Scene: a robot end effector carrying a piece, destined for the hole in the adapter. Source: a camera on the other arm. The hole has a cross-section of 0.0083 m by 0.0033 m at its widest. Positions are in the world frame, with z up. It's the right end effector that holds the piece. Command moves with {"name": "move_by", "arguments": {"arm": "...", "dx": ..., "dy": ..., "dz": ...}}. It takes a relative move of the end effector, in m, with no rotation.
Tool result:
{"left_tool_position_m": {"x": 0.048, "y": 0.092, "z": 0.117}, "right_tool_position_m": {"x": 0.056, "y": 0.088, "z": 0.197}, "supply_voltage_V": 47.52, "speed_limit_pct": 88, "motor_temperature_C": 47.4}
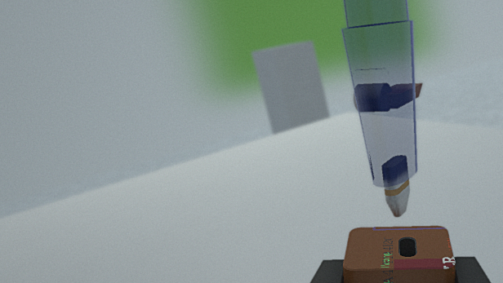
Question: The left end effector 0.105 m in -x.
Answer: {"name": "move_by", "arguments": {"arm": "left", "dx": -0.105, "dy": 0.000, "dz": 0.000}}
